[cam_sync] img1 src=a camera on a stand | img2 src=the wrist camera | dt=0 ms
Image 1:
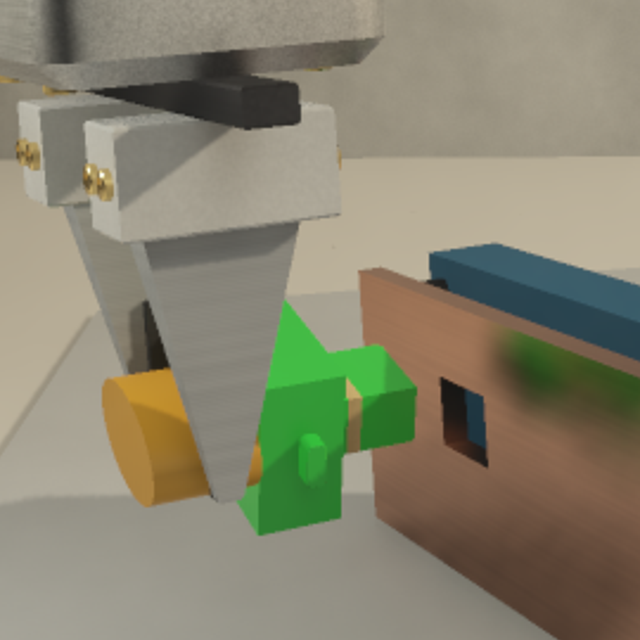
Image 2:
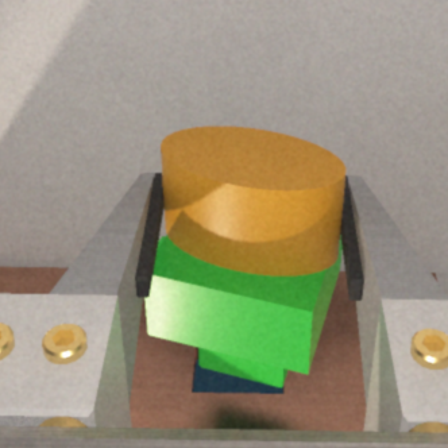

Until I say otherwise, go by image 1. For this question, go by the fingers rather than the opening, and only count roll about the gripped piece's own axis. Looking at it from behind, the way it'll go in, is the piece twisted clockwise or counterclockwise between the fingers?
clockwise
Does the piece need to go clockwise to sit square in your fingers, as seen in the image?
No
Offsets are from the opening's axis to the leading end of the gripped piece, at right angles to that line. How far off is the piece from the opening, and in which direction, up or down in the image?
7 mm up
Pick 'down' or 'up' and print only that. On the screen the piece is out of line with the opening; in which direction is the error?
up
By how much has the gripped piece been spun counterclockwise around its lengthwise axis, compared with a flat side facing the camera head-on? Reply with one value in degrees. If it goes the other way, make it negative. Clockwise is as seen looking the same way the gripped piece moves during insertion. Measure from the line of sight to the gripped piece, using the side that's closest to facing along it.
-32
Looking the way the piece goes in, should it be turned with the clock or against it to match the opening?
Against it
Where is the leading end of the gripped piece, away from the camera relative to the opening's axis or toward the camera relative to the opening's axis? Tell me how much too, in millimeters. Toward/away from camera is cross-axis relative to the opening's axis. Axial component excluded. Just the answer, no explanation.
0 mm
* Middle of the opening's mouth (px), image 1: (463, 421)
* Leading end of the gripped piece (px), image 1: (397, 391)
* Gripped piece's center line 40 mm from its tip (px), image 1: (173, 432)
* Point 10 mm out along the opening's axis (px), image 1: (411, 431)
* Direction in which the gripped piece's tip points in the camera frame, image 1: [0.87, -0.10, 0.48]
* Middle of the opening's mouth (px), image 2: (238, 368)
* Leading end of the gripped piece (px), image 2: (248, 357)
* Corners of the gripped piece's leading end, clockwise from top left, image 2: (218, 329), (294, 348), (280, 387), (201, 367)
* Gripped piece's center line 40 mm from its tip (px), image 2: (250, 194)
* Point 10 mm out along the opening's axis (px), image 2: (238, 334)
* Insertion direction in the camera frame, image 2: [-0.01, 0.85, 0.52]
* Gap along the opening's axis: 11 mm
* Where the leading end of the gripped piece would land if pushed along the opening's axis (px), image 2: (248, 395)
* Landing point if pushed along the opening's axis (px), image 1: (456, 380)
